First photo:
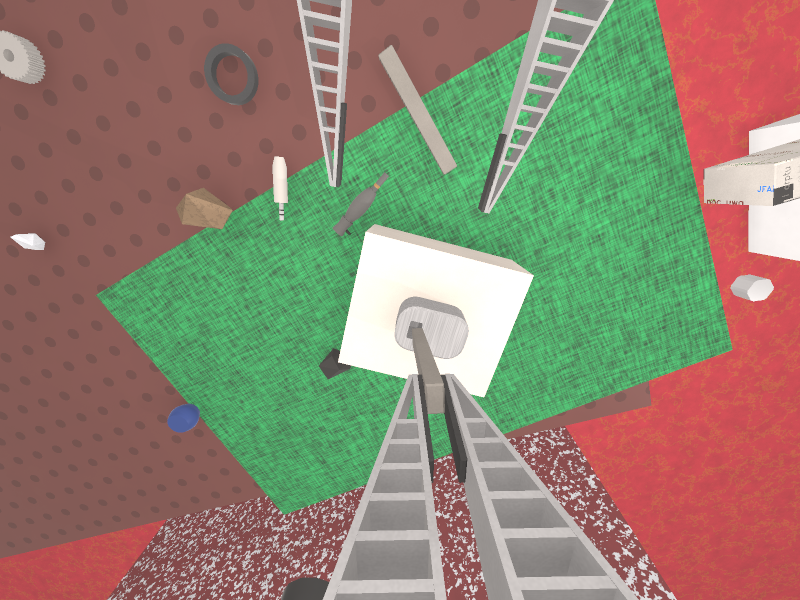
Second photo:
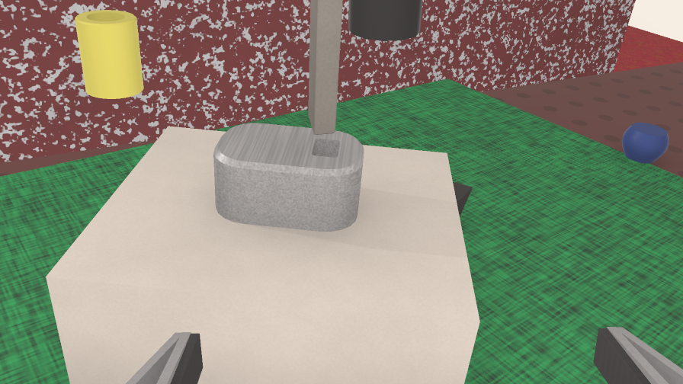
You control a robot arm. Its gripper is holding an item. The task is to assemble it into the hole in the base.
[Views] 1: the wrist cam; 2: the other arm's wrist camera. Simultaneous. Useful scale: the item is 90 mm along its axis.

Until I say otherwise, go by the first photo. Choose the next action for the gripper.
Tilt the item's back end 3 degrees left and 11 degrees away from the camera, pivoting on its leading end. Twist it 17 degrees clockwise, as seen from its back end. Move the item 0.0020 m left and 0.0006 m towards the camera. Then slide it straight in.
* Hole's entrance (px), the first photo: (414, 330)
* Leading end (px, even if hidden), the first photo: (417, 336)
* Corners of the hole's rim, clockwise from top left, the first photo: (410, 320), (423, 323), (418, 340), (405, 337)
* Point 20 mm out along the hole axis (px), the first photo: (414, 344)
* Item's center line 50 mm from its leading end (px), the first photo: (424, 362)
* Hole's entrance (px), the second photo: (326, 147)
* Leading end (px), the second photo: (321, 124)
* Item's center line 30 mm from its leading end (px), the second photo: (324, 38)
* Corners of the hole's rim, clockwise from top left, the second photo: (315, 138), (340, 140), (337, 157), (311, 155)
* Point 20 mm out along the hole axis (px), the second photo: (330, 89)
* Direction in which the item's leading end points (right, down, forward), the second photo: [-0.05, 0.74, 0.67]
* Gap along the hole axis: 0.0079 m
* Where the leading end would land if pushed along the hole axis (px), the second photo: (320, 147)
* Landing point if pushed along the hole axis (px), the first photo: (417, 331)
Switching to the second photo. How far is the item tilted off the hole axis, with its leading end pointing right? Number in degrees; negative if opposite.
1
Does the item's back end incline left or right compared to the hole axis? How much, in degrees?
Left, 1 degree
